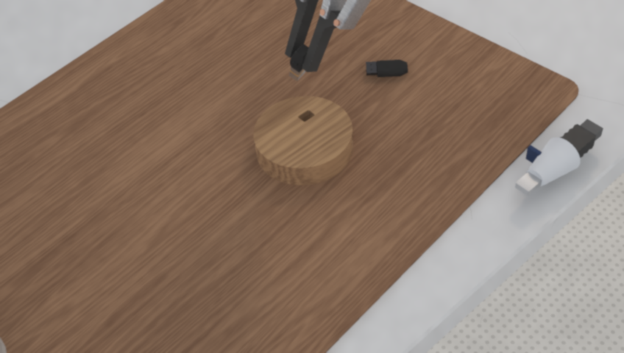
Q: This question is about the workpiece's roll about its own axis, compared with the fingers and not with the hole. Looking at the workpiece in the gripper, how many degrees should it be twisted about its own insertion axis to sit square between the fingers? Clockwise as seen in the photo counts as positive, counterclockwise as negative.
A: 17°

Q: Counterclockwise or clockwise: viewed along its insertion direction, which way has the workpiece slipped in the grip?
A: It has slipped counterclockwise in the grip.

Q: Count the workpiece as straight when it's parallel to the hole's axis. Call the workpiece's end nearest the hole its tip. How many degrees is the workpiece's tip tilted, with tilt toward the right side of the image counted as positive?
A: -11°

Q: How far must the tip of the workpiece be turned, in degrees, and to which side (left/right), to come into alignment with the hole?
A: 11 degrees, right

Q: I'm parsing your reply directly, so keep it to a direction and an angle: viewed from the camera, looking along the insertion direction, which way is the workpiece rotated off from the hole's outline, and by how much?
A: counterclockwise 14°

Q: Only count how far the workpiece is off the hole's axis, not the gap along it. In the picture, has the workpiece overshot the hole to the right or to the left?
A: It has overshot to the left.

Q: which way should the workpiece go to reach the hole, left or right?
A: right

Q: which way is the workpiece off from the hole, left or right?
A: left

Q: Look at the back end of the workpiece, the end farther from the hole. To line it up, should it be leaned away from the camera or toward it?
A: Away

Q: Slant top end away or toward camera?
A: away
